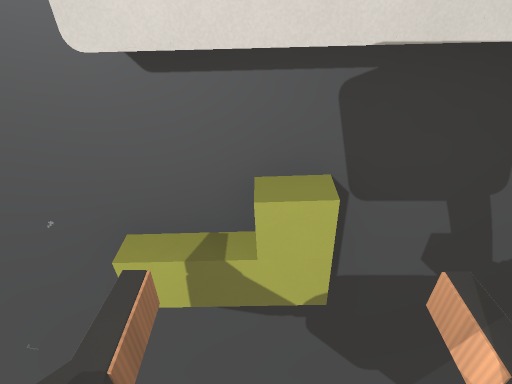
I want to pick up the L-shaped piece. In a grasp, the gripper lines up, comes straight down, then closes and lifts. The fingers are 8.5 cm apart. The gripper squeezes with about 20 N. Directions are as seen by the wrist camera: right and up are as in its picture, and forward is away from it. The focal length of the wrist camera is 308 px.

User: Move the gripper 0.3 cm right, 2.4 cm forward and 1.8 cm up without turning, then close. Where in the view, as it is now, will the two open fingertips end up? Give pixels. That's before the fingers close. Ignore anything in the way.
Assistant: [183, 221] and [404, 221]

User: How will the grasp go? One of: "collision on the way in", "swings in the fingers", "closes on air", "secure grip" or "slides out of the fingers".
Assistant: secure grip

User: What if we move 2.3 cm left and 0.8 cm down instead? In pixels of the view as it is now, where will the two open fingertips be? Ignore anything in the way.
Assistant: [81, 312] and [358, 313]

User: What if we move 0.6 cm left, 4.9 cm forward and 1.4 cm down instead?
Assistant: [177, 284] and [360, 285]
